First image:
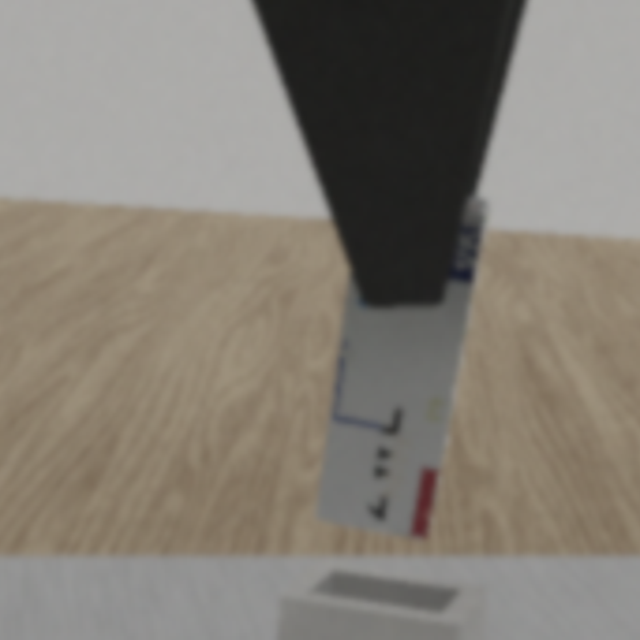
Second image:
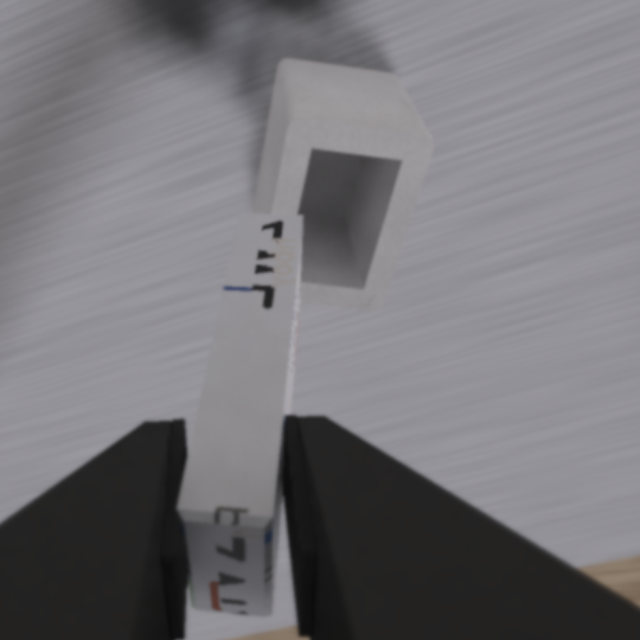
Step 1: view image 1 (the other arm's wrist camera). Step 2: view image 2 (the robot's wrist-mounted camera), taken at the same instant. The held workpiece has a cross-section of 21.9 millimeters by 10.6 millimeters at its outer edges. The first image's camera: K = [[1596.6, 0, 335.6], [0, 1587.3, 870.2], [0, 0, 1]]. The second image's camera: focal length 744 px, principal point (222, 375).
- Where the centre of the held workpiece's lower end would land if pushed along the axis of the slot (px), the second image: (267, 216)

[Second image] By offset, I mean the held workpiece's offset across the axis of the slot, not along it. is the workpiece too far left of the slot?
yes

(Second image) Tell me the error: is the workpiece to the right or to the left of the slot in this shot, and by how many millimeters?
To the left, 13.6 millimeters
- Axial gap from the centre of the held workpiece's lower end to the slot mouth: 18.3 mm
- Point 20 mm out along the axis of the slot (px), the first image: (392, 496)

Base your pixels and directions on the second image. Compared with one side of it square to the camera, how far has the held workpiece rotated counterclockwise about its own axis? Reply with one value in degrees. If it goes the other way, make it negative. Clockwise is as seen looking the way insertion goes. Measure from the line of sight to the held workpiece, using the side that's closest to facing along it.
+6
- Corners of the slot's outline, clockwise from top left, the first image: (307, 592), (333, 569), (462, 589), (441, 613)
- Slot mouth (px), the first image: (385, 591)
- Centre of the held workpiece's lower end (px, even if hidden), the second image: (271, 265)

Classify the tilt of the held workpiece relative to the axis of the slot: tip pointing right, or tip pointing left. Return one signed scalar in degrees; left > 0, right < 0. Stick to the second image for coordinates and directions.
-8

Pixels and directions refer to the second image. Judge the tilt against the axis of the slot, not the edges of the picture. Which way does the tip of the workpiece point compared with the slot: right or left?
Right

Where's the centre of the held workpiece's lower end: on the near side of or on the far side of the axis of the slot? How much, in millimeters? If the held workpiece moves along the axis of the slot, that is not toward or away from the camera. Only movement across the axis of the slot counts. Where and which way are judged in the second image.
4.4 mm to the near side

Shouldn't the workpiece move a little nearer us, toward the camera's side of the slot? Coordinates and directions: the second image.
No
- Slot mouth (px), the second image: (339, 223)

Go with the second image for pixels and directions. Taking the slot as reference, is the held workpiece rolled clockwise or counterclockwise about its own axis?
Counterclockwise

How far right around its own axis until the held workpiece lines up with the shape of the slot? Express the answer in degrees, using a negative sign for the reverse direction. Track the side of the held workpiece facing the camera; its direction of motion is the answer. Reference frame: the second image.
+10
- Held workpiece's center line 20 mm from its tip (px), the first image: (390, 423)
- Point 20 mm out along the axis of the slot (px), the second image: (352, 277)
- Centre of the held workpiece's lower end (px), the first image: (374, 521)
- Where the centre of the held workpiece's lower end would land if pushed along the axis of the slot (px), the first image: (367, 611)
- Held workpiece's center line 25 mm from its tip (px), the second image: (257, 363)

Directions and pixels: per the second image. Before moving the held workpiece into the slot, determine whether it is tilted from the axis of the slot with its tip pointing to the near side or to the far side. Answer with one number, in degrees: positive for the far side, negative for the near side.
-4

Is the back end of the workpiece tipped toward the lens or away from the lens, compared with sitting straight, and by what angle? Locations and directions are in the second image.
Away from the lens, 4°
